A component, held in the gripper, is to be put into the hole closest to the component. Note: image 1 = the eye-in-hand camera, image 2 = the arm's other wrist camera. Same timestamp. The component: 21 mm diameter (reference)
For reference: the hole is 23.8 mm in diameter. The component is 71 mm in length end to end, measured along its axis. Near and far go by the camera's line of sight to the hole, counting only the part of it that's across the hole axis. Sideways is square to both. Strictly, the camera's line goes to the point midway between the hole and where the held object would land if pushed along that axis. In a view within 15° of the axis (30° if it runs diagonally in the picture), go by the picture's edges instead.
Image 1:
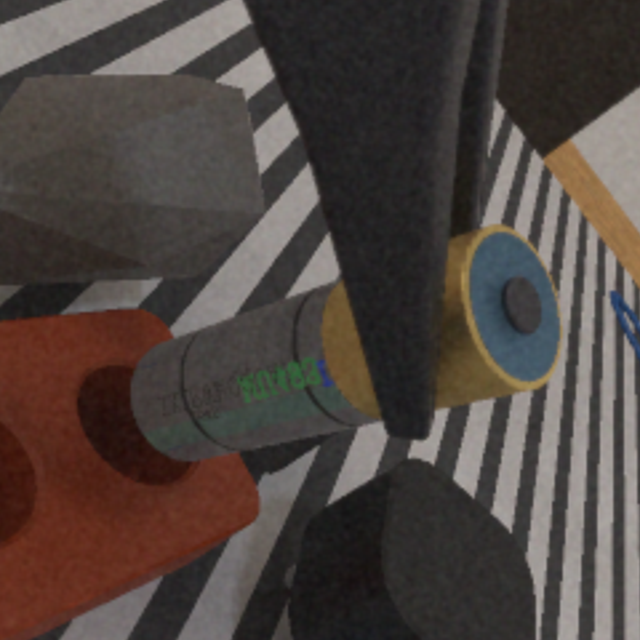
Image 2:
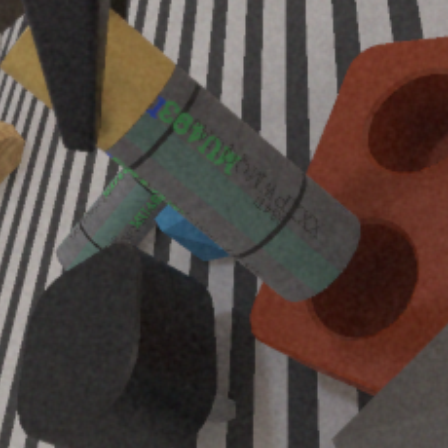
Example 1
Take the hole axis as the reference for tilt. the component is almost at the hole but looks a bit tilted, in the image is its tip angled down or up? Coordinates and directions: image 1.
its tip is angled up.
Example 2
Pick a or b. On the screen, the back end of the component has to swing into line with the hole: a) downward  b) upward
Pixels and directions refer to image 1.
b
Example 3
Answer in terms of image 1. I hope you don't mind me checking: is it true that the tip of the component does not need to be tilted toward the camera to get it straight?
No
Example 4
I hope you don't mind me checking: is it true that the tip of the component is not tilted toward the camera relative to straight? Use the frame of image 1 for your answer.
Yes
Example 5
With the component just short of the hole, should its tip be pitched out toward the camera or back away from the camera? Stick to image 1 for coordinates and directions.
Out toward the camera
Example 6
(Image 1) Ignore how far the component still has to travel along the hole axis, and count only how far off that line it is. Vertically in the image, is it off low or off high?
Low
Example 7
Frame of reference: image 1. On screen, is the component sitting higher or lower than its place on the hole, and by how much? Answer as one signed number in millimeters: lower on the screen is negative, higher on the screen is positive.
-1.5 mm
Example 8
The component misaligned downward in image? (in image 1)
Yes
